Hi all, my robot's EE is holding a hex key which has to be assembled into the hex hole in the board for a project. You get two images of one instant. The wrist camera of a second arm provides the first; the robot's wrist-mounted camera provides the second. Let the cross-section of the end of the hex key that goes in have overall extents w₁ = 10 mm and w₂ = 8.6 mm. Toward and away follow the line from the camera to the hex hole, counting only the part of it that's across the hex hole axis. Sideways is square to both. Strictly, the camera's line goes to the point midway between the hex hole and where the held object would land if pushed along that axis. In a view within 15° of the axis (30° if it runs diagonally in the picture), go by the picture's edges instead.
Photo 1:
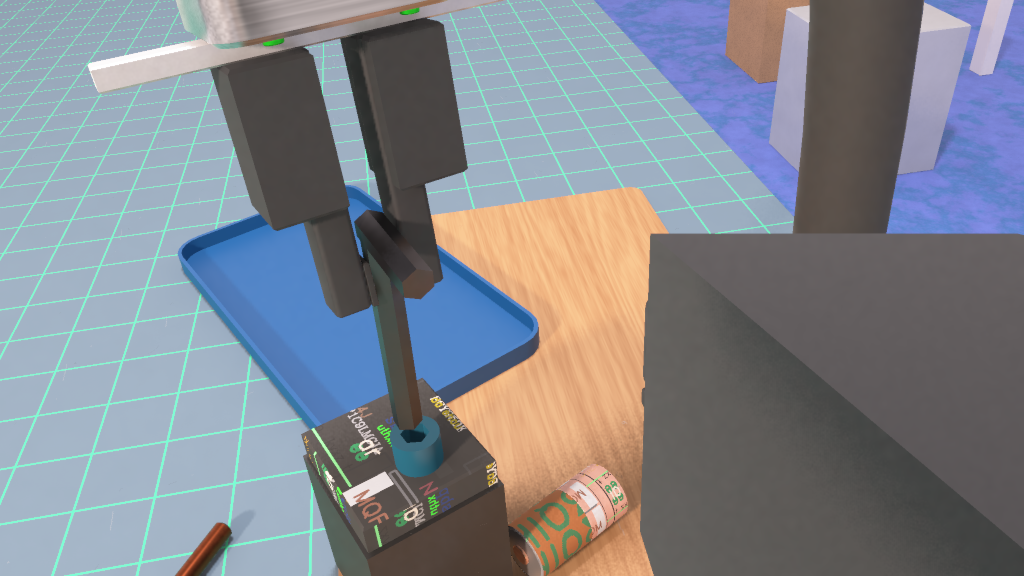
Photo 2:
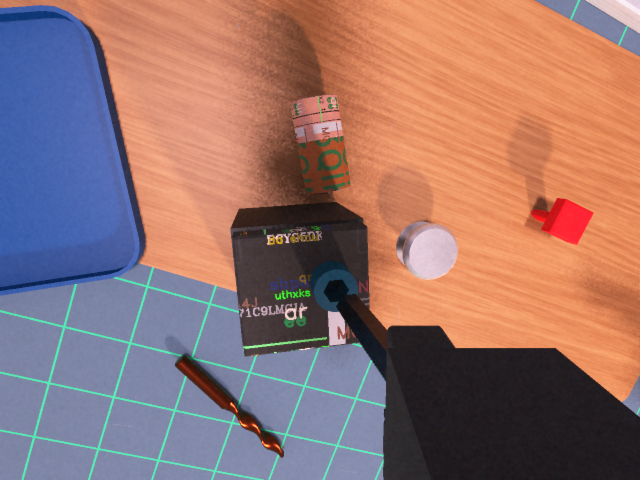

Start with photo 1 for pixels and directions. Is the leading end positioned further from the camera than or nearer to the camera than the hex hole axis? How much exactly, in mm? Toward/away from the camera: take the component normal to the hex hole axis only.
3 mm nearer
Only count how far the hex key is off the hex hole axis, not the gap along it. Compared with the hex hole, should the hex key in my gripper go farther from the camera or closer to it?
It should go farther from the camera.
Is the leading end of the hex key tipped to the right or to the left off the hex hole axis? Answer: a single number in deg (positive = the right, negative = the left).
-0.8
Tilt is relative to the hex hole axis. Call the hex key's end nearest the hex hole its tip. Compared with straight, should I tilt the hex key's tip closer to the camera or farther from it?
Closer to the camera.
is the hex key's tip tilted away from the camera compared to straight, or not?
yes
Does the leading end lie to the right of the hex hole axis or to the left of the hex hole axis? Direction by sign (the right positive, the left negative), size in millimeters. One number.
-1
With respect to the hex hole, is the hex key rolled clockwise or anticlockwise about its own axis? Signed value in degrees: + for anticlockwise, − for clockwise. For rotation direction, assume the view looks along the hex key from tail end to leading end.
-3.1
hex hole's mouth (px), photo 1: [414, 433]
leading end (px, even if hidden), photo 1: [408, 421]
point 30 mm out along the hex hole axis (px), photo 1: [402, 368]
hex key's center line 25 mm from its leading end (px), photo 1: [399, 368]
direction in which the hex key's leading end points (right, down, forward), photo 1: [0.03, 0.77, 0.63]
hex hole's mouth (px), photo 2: [336, 290]
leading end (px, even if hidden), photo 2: [348, 304]
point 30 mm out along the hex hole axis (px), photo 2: [353, 321]
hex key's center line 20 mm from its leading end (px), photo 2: [365, 327]
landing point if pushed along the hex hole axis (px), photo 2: [343, 296]
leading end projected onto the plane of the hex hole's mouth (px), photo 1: [412, 440]
